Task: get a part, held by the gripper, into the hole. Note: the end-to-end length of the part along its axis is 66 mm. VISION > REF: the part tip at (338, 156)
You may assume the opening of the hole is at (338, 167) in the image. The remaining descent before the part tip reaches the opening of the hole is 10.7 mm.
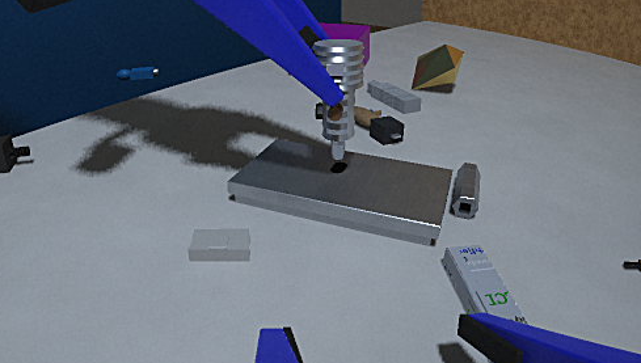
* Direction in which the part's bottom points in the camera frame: [0.06, 0.93, 0.37]
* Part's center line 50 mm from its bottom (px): (338, 71)
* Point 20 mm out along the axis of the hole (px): (340, 137)

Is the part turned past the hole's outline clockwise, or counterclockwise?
counterclockwise

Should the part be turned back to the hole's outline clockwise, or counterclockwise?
clockwise

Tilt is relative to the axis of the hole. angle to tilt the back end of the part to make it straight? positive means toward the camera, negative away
+4°

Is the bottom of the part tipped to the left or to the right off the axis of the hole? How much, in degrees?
Right, 1°
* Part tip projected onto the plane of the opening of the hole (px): (337, 172)
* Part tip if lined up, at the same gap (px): (339, 151)

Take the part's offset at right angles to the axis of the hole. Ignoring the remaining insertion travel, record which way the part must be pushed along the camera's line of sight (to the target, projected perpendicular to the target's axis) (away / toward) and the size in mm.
Away, 6.7 mm

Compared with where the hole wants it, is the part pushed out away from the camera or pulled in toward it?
Pulled in

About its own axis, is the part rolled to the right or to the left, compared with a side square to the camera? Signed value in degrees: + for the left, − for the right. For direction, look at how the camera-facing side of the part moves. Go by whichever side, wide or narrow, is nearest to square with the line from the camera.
5
